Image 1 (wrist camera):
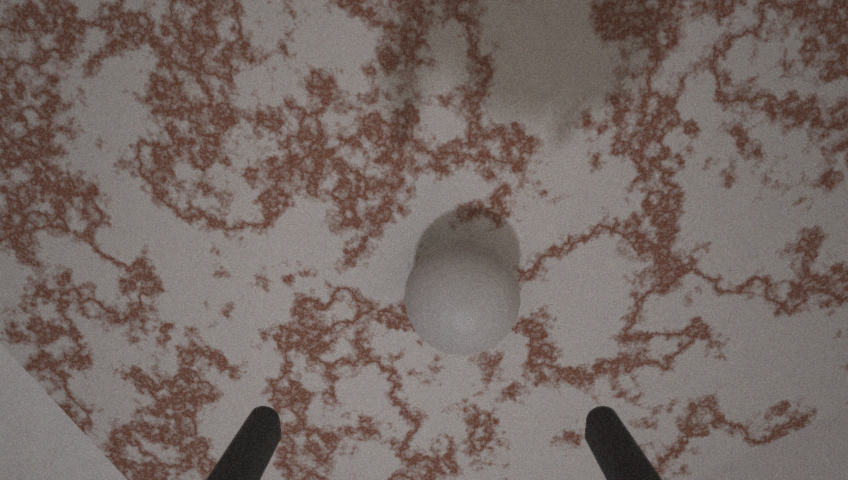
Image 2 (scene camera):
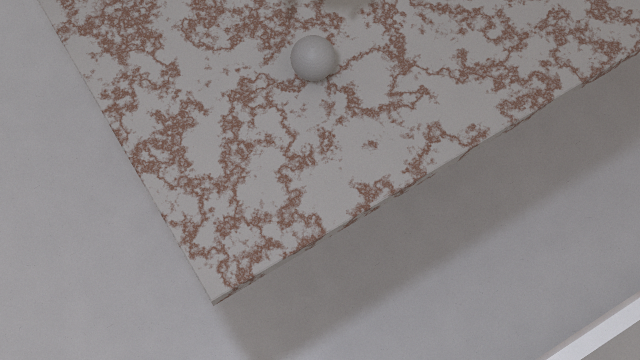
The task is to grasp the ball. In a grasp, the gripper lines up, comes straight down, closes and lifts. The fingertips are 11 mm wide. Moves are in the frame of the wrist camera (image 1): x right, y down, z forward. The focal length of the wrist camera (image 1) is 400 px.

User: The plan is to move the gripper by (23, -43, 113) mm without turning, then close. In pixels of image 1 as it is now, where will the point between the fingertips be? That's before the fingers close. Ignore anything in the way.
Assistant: (471, 240)

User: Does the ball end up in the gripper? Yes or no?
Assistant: No

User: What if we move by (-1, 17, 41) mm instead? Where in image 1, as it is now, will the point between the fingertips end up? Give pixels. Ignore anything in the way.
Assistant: (426, 417)

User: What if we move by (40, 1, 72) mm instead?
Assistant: (523, 346)

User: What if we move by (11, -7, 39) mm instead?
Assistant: (462, 347)

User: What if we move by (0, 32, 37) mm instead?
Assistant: (429, 467)

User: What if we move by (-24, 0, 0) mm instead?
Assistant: (330, 421)

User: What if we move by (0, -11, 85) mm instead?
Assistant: (428, 310)

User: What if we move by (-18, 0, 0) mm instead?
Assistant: (355, 421)
